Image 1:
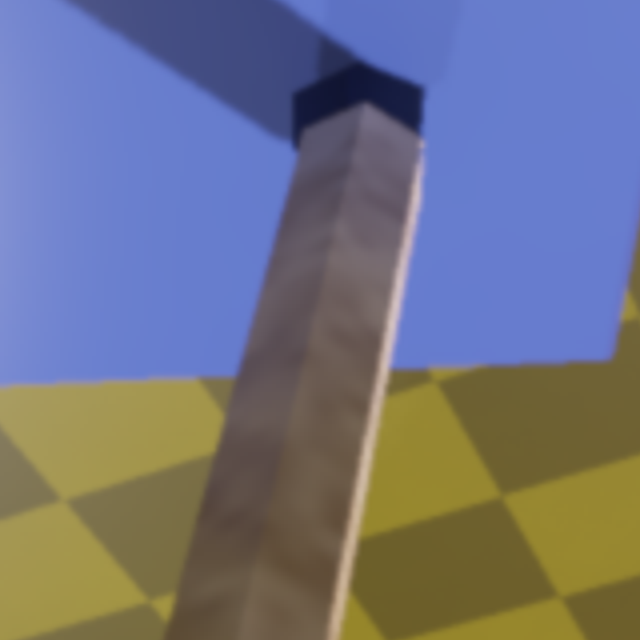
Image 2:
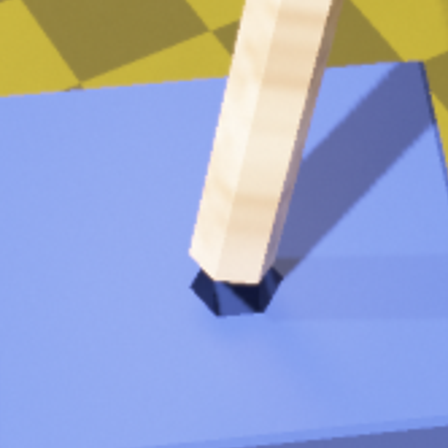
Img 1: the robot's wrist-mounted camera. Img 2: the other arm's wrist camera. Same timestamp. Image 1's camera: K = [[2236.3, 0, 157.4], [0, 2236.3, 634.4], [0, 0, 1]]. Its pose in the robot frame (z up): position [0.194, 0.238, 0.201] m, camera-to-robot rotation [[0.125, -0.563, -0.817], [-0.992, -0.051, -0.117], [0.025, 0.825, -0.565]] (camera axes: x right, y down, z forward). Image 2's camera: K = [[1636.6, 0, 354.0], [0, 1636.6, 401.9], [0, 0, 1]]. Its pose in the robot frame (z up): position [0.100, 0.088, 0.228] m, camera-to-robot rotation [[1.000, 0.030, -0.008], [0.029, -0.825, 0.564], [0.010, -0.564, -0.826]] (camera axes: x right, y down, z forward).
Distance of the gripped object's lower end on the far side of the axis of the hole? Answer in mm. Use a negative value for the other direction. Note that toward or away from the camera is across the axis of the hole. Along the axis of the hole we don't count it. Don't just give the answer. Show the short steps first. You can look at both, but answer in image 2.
Image 2: tip at [231, 259], hole at [236, 282]
Image 1: tip at [362, 164], hole at [357, 118]
Let g be the gap along the axis, d the offset away from image 2's camera, and s the offset to the right in image 2
s ≈ -0.4 mm
In image 2 it looks 2.7 mm out along the axis: 0.62 g + 0.78 d = 2.7
In image 1 it looks 0.0 mm across the axis (right is positive): -0.99 d + 0.15 s = 0.0
Solving: g = 4.4 mm, d = -0.1 mm
So: -0.1
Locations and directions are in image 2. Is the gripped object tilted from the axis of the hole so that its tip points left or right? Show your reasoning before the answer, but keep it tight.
Tip at [231, 259]
30 mm back along its center line: [287, 32]
If it were straight, that would be at [216, 67]
The difference has a component of 74.8 px right
At about 9.92 px/mm, that's 74.8 / 9.92 = 7.5 mm
Its rear end leans asin(7.5 / 30) = 14° that way, so its tip points left
So: Left
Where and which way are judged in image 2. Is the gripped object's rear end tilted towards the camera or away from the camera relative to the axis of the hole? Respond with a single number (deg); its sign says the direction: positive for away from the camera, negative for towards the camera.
12
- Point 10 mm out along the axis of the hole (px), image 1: [368, 217]
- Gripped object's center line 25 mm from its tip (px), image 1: [318, 355]
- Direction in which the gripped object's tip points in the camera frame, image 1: [0.18, -0.64, 0.74]
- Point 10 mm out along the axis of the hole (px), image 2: [232, 226]
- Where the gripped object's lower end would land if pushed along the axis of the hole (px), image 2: [233, 282]
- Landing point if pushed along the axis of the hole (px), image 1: [357, 122]
